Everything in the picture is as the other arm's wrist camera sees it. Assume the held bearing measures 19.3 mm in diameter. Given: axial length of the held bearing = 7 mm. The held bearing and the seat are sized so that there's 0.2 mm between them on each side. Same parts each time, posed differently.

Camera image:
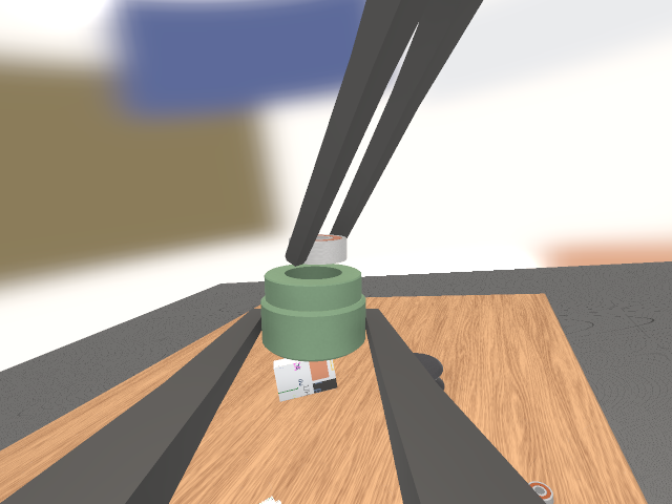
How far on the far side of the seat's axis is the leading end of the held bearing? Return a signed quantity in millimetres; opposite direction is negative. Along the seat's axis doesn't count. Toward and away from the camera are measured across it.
-1.6
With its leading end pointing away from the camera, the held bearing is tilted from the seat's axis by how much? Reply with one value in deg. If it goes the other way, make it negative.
0
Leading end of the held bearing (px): (318, 258)
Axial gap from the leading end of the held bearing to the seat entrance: 5.0 mm

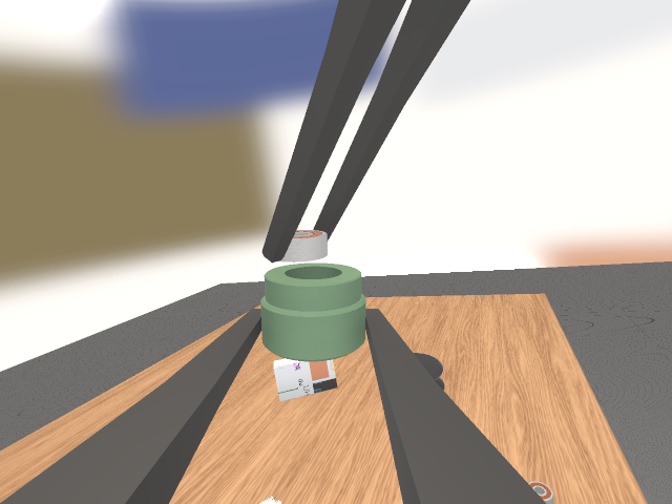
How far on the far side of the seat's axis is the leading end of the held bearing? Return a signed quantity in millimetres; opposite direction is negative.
-1.6
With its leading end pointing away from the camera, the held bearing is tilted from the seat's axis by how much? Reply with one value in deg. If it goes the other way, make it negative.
2
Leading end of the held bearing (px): (298, 255)
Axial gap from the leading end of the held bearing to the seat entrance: 6.3 mm

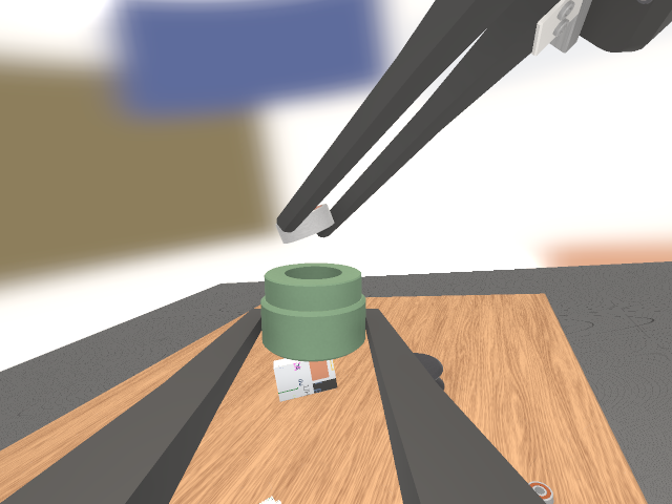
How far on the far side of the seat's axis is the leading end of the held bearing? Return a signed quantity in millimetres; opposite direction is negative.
4.9
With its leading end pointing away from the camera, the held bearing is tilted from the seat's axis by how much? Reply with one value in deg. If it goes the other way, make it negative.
1
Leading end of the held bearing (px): (308, 232)
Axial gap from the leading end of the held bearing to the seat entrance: 13.1 mm

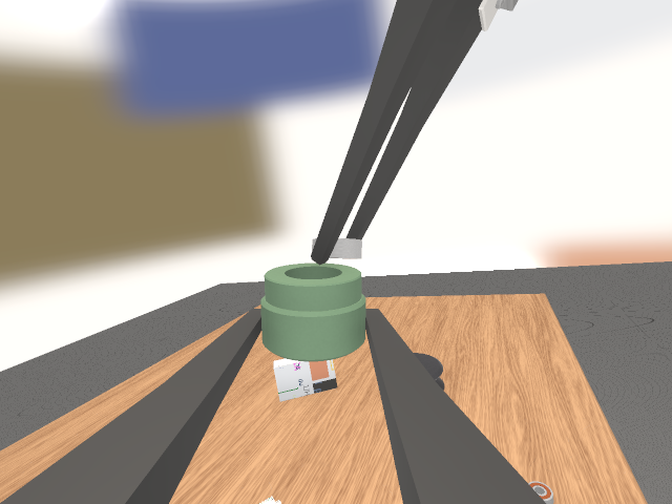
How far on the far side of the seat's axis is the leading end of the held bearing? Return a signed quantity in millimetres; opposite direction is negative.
14.9
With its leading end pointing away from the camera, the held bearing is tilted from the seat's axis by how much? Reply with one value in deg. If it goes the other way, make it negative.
-11
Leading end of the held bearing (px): (336, 258)
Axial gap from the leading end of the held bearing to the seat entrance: 2.0 mm

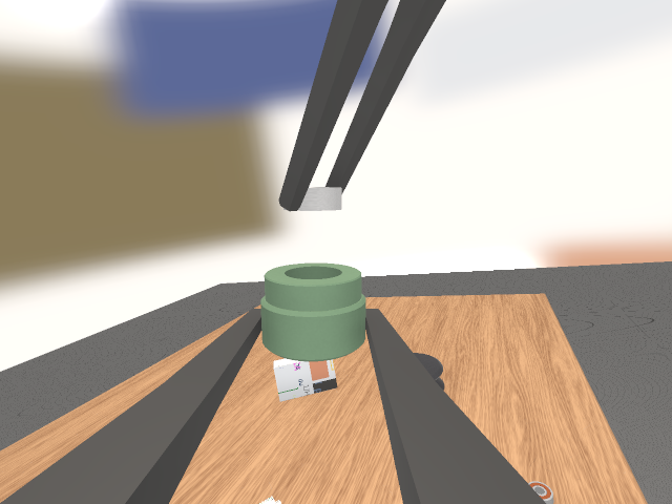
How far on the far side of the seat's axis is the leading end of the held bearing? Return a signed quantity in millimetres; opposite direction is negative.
0.0
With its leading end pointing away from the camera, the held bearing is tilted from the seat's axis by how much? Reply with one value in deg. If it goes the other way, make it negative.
0
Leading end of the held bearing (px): (312, 209)
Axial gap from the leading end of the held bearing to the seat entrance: 21.4 mm

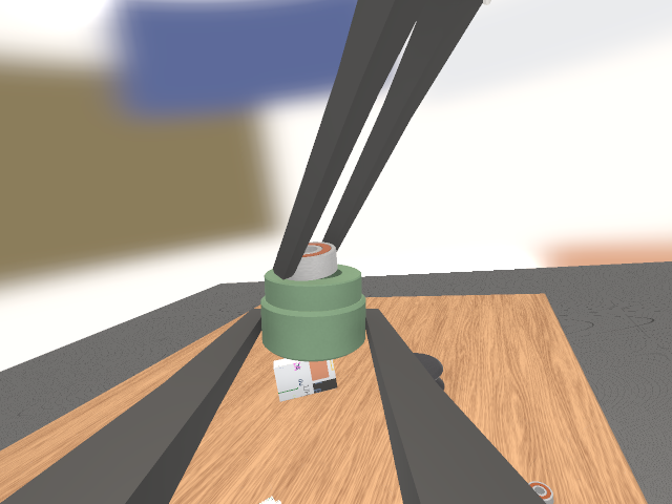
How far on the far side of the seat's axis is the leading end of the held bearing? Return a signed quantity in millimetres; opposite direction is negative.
-3.0
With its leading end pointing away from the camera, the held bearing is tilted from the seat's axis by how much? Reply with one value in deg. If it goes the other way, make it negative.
7
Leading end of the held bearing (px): (308, 269)
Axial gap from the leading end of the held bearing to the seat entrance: 1.5 mm

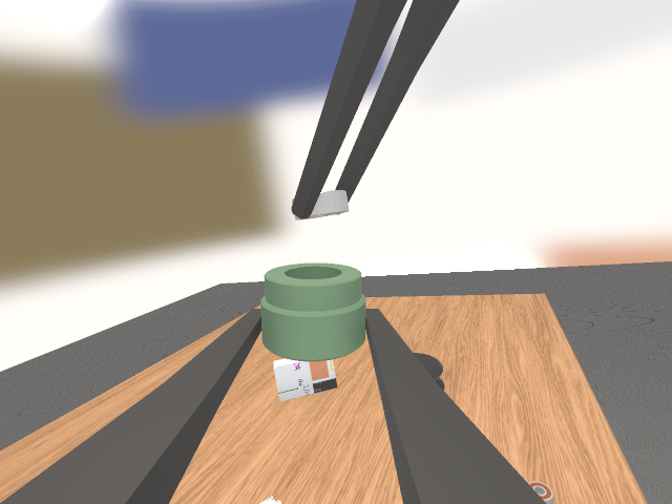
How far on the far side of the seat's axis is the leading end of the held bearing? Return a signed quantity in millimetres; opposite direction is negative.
6.5
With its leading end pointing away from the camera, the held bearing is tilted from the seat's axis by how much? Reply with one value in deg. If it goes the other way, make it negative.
-7
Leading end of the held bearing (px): (322, 215)
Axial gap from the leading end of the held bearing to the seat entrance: 18.9 mm

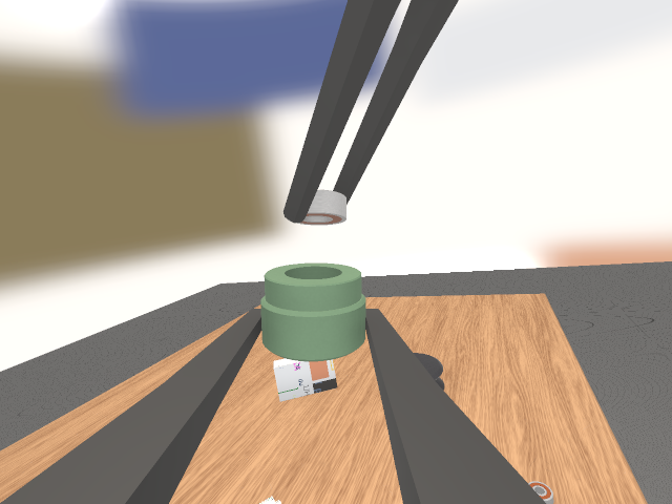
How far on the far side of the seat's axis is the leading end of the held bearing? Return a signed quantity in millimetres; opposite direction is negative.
-3.3
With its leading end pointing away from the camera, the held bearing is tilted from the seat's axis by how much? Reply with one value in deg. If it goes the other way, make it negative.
-17
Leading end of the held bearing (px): (316, 219)
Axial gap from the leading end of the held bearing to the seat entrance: 18.3 mm
